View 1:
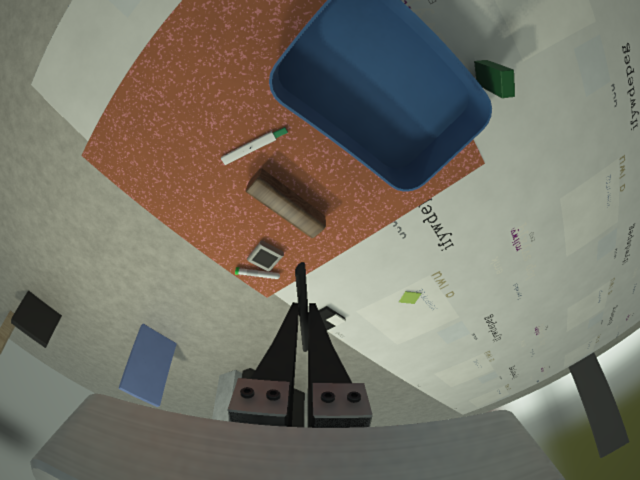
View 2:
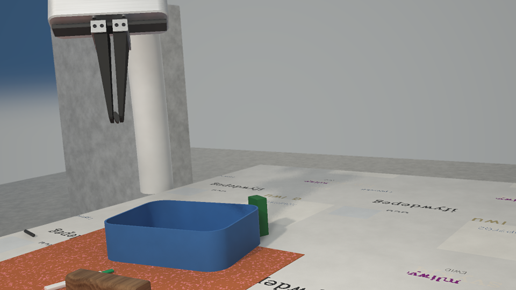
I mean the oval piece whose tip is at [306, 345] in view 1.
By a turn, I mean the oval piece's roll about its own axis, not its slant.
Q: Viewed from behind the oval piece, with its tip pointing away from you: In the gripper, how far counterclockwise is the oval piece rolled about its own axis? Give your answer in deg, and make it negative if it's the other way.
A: -15
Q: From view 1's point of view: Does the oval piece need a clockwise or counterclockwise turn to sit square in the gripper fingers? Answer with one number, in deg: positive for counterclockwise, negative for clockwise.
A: 15
